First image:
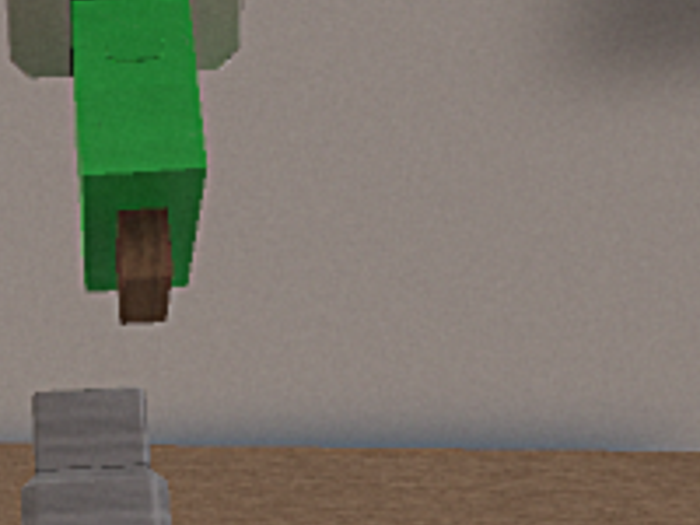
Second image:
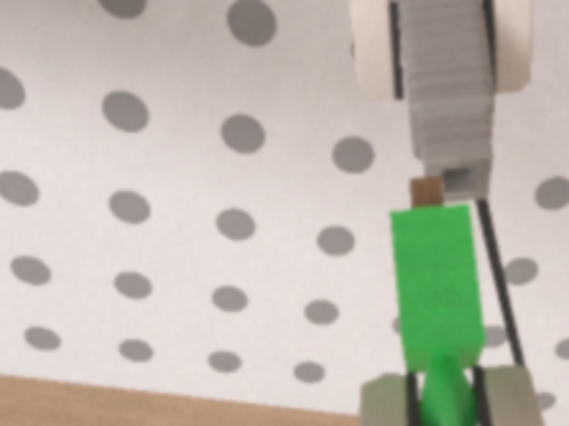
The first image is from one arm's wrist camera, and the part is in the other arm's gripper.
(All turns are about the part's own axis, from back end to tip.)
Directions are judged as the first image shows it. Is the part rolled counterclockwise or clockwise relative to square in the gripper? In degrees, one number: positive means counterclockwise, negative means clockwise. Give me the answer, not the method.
2
